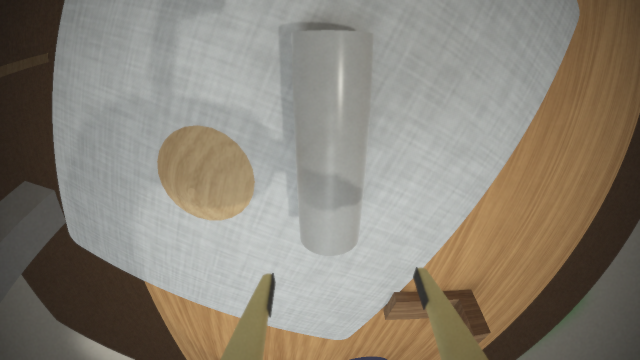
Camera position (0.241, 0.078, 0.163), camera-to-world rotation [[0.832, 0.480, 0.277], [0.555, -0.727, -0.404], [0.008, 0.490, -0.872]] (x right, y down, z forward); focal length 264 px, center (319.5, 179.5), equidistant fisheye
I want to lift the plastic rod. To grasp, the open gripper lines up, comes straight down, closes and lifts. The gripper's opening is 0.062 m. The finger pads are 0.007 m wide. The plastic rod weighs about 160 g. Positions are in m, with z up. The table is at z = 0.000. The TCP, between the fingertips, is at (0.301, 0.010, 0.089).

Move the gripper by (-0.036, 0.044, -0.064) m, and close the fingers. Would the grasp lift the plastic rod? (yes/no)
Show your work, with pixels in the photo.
Open fingertips: (273, 108) and (387, 107)
Their height above the table: 0.025 m
Way in: clear.
The fingers overlap it by 0.017 m from their tips.
Width at the pads: 0.040 m
Once gripped, the pads press on it about 15° from head-on.
Weight: about 160 g
Center of mass: (331, 148), 0.026 m horizontally from the middle of where it's gripped
The pads can hold that.
Answer: yes
